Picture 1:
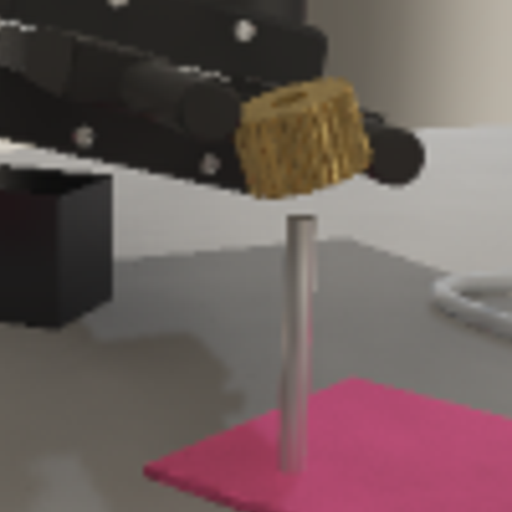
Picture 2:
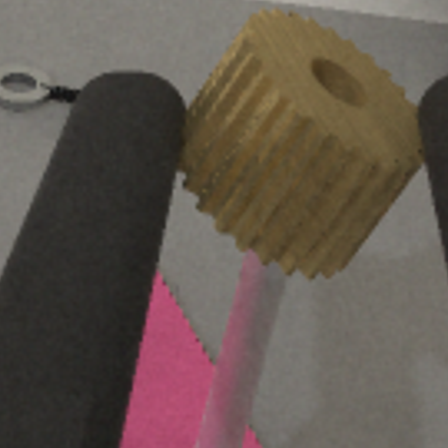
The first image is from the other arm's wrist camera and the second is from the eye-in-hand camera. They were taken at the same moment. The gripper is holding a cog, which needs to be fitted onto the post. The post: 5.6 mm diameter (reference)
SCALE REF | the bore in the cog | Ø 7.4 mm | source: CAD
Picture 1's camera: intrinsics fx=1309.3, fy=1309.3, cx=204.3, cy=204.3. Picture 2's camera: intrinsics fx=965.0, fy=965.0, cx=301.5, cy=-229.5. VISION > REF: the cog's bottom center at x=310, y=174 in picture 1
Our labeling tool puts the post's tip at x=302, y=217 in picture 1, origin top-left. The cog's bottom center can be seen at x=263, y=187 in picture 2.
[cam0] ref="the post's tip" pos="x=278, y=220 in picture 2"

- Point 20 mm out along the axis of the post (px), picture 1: x=306, y=109
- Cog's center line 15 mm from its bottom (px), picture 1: x=289, y=99
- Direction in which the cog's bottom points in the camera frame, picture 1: [0.29, 0.92, 0.28]
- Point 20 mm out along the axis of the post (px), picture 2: x=319, y=67
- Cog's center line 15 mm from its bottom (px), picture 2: x=338, y=82
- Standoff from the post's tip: 7.0 mm
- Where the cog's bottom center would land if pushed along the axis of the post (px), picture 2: x=249, y=241
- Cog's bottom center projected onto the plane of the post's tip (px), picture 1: x=308, y=211
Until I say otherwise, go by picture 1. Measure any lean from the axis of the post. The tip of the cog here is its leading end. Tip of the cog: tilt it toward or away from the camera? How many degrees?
Toward, 8°
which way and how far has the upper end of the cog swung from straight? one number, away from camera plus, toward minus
-8°
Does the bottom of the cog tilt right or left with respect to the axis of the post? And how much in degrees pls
Right, 18°
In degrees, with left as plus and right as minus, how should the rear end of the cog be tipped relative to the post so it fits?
-18°
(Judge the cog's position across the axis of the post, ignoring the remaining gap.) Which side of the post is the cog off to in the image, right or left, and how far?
Right, 1.2 mm
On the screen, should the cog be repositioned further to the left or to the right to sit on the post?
It should be repositioned further to the left.
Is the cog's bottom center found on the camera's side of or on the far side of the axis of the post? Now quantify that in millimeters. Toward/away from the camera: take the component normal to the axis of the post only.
Far side, 5.5 mm
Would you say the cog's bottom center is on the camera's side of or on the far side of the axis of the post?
Far side
